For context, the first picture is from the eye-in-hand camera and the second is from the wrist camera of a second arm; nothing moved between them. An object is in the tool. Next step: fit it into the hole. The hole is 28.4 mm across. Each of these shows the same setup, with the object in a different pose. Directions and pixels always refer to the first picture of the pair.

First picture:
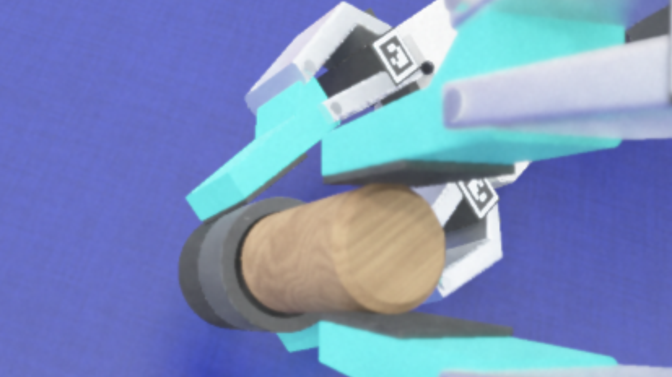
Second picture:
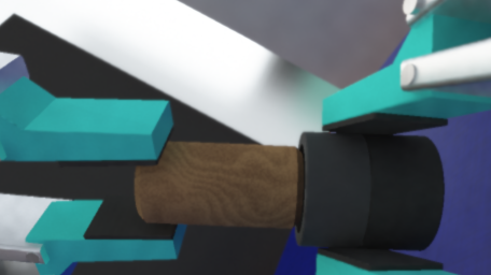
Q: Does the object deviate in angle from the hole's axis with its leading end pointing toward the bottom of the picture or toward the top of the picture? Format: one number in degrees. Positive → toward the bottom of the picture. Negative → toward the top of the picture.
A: 0
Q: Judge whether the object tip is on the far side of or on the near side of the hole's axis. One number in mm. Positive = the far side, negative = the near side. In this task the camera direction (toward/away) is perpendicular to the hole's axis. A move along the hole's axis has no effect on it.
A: 0
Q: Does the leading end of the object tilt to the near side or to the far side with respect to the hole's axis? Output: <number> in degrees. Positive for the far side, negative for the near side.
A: 0
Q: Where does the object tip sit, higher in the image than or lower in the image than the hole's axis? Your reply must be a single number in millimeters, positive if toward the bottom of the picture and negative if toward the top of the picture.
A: 0
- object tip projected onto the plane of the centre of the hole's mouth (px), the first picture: [285, 262]
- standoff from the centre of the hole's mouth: 0 mm

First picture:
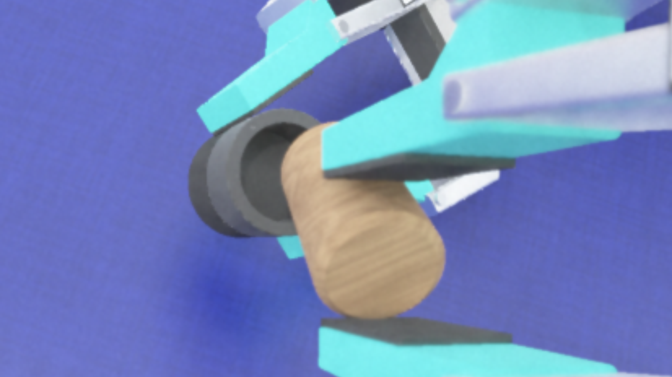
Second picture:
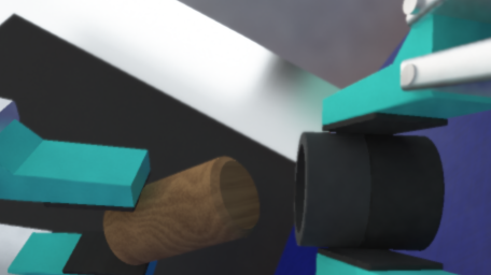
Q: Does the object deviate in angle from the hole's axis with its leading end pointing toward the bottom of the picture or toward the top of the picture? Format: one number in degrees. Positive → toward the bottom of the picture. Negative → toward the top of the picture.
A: -27
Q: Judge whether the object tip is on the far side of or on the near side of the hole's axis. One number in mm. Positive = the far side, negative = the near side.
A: 4
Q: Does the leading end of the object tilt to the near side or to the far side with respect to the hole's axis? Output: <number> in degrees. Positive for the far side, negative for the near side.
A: 22
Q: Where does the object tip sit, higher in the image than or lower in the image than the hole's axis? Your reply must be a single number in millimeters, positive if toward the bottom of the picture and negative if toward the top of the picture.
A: 1
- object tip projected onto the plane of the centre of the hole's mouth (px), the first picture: [299, 174]
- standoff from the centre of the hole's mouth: 19 mm

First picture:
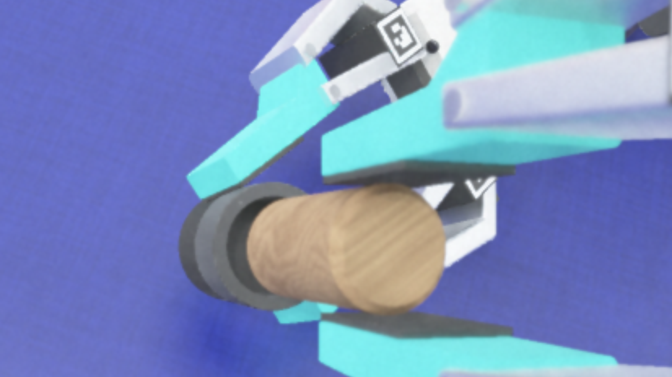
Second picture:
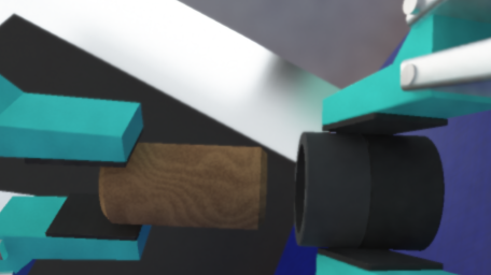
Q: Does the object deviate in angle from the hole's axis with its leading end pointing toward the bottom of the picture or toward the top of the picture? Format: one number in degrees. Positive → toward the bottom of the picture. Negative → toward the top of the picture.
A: 0
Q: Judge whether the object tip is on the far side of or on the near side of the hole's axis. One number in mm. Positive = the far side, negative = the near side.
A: 0
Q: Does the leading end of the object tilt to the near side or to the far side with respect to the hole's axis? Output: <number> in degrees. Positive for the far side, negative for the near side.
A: 0
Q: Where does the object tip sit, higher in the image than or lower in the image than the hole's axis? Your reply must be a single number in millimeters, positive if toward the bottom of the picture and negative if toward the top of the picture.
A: 0
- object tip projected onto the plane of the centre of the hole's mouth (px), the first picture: [275, 247]
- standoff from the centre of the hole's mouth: 11 mm

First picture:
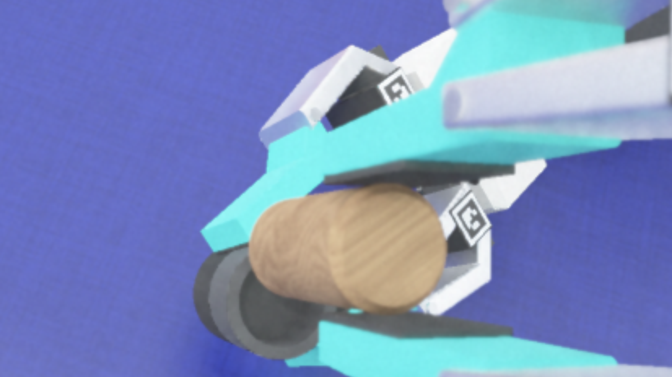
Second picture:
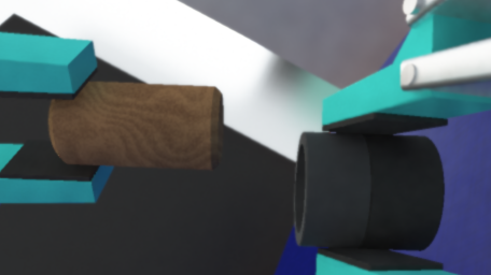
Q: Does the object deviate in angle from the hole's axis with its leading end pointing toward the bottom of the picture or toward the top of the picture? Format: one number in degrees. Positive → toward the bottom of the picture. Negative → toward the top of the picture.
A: 0
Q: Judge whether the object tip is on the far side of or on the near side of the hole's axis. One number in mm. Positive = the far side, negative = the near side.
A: -10
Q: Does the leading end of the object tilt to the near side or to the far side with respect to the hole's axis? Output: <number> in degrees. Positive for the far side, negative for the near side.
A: 0
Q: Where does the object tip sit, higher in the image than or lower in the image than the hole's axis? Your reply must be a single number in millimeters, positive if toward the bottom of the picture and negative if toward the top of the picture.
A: -15
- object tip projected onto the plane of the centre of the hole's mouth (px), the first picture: [258, 247]
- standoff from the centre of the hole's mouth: 26 mm

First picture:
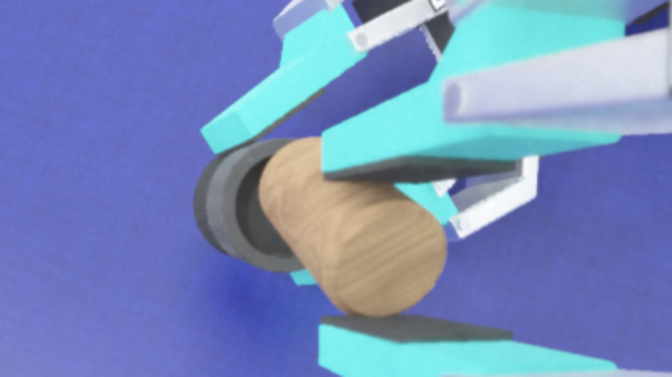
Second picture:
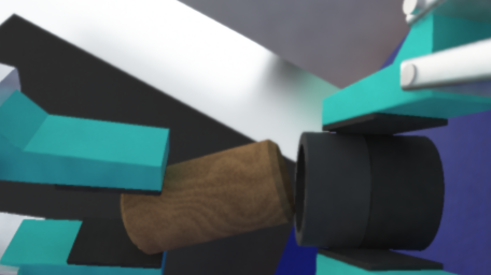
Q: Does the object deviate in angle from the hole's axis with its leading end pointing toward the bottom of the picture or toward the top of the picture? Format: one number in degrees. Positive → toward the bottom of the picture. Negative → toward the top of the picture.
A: -19
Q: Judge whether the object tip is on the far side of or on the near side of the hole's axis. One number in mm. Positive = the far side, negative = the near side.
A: 3
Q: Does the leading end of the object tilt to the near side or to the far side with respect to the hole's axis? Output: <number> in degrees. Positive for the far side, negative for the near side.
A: -1
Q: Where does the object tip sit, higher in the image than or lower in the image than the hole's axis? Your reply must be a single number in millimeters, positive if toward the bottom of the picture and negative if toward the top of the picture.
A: -6
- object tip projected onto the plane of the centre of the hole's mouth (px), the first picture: [299, 184]
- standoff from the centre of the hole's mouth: 5 mm

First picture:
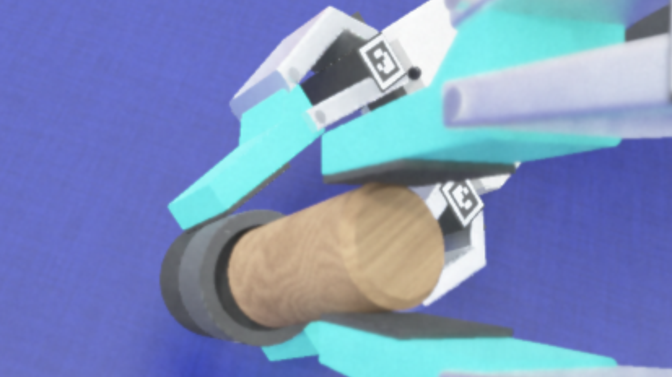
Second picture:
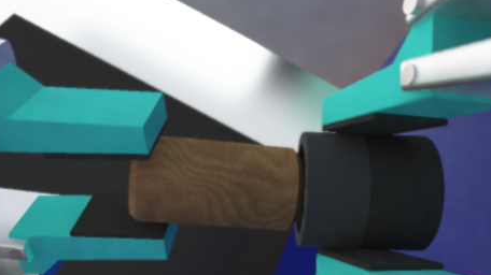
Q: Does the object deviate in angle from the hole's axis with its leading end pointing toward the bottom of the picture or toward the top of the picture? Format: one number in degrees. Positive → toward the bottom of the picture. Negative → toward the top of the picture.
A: 7
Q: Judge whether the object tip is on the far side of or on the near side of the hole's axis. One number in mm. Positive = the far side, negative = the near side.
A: 1
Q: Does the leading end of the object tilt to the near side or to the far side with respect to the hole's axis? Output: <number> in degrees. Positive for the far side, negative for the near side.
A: -7
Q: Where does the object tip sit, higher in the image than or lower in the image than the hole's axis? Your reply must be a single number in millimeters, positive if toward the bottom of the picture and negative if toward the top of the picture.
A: 0
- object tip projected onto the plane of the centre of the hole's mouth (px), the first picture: [266, 277]
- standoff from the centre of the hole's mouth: 2 mm
